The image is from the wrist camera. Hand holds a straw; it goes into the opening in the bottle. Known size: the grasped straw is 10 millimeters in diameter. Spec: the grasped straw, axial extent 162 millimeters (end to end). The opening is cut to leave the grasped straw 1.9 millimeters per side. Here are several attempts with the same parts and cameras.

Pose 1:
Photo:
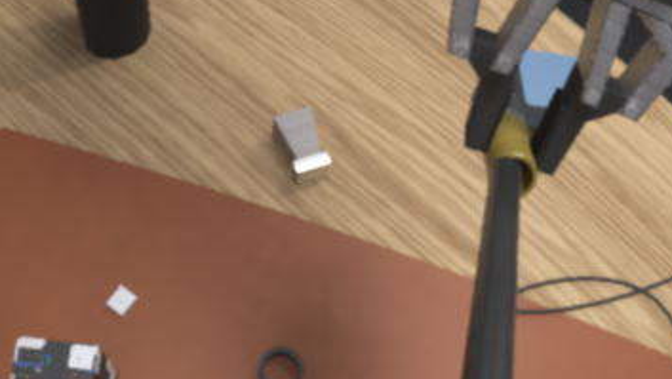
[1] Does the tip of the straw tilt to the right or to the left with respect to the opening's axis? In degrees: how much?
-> 6 degrees right

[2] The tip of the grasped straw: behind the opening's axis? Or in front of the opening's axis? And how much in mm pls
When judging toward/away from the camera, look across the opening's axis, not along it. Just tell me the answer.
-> 7 mm in front

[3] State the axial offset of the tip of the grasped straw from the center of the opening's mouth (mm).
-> 12

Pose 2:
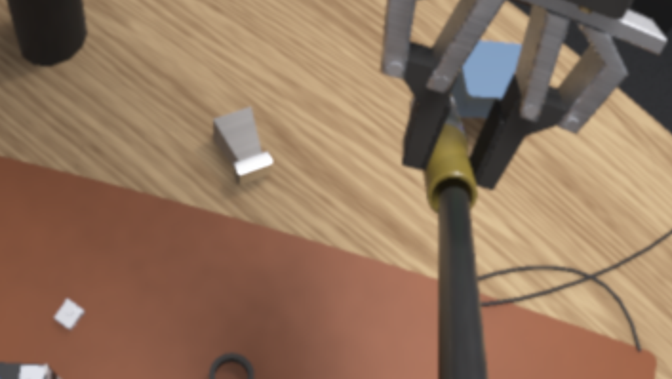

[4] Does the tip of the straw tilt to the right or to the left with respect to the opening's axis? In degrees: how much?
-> 3 degrees right

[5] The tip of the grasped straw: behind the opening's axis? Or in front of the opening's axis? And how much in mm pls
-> 0 mm

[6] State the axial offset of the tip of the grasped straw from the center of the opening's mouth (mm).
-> 6

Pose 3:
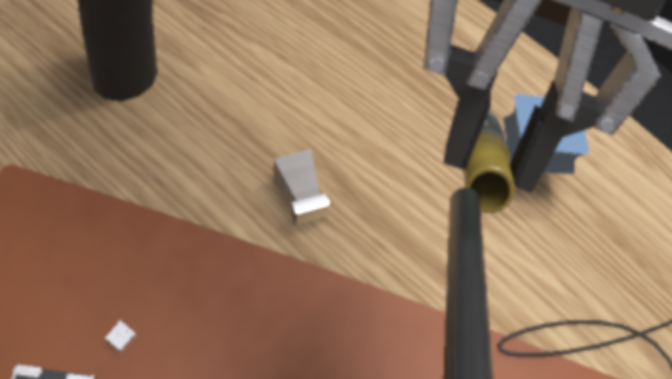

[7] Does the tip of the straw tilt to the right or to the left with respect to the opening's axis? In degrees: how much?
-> 1 degree right

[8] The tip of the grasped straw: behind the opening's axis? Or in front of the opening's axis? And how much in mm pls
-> 1 mm in front

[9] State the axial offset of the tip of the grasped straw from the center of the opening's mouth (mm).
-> 12

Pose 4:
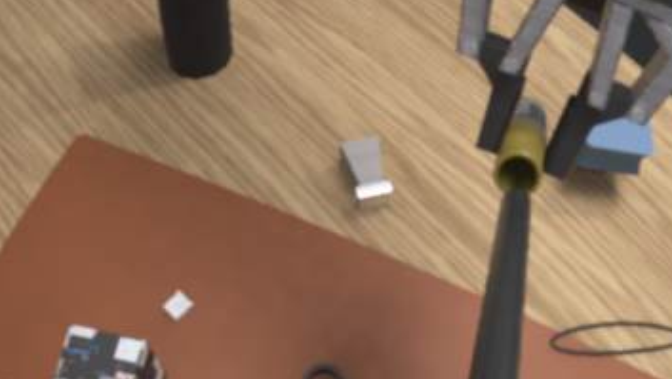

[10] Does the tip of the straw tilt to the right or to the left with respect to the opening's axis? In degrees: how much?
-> 0 degrees

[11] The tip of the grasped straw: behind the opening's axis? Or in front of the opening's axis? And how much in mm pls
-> 4 mm behind

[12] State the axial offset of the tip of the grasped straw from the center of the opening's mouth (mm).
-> 17

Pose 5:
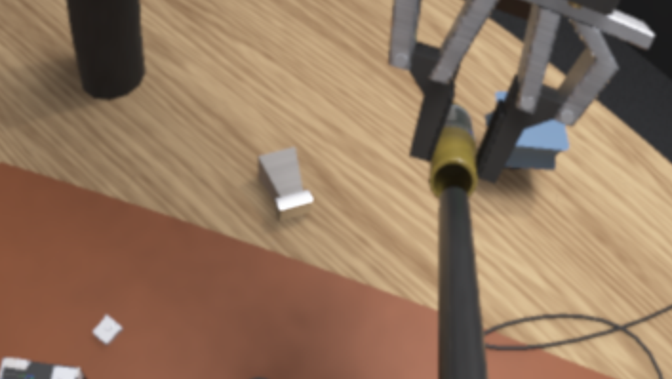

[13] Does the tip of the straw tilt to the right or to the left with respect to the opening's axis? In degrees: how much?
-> 0 degrees

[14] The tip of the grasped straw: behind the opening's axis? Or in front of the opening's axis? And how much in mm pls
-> 0 mm

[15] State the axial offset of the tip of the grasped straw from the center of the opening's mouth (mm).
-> 22

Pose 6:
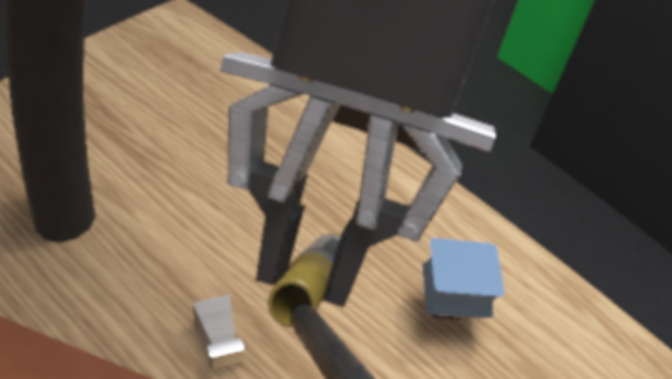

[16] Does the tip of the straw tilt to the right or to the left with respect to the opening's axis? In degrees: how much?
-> 19 degrees left

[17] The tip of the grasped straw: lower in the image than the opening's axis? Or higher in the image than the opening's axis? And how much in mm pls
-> 5 mm lower

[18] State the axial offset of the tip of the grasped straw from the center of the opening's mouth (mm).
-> 4

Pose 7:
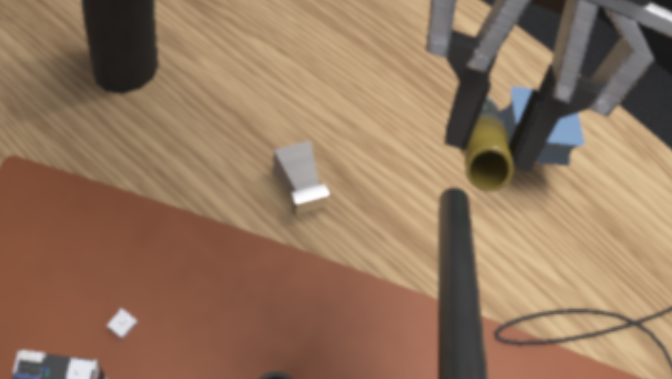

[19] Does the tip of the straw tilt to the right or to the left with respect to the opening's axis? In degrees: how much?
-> 0 degrees

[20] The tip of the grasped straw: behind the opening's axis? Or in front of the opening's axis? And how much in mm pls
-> 2 mm behind

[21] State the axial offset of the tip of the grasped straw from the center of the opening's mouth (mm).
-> 24

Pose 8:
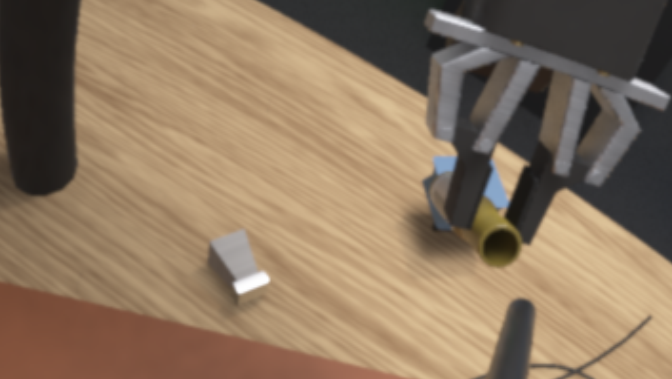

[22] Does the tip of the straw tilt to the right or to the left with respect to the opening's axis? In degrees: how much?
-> 19 degrees right

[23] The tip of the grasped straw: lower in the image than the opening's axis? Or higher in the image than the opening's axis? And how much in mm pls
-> 14 mm lower

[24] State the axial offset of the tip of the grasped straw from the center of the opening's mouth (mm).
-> 31
